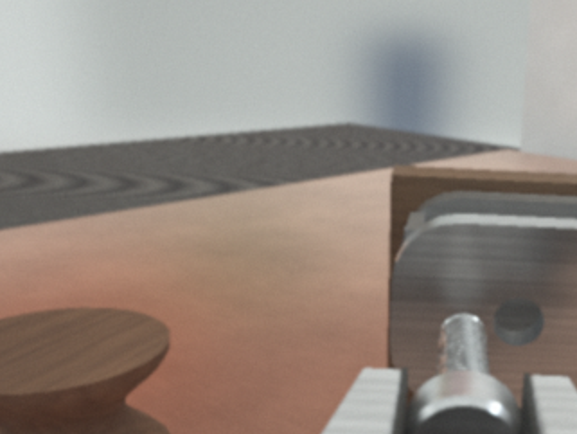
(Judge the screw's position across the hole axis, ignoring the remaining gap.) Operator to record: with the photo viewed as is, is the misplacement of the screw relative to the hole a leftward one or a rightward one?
Leftward
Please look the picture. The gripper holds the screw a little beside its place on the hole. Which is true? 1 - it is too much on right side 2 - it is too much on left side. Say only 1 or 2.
2
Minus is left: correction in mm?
10.0 mm
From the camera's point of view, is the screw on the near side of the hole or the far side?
The near side.
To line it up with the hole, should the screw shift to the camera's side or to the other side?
the other side
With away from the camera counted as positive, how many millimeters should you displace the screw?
3.4 mm
